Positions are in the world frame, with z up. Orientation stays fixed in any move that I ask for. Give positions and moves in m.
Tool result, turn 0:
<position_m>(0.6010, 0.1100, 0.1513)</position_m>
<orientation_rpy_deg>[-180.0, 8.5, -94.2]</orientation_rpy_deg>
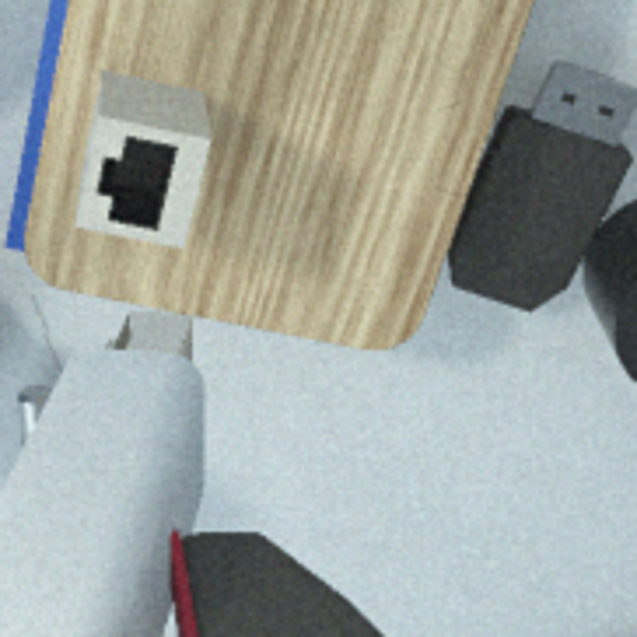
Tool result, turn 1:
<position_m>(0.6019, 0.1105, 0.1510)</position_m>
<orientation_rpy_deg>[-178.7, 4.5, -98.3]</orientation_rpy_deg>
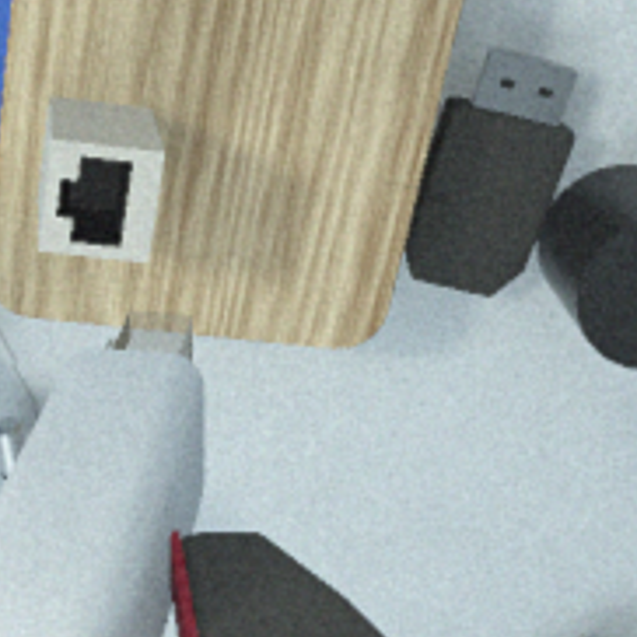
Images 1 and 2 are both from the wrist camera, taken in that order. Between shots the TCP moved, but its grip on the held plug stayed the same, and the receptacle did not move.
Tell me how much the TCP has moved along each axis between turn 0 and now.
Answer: (0.0009, 0.0005, -0.0003)
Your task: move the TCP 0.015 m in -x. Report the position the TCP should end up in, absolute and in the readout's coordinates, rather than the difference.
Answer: (0.5869, 0.1105, 0.1510)
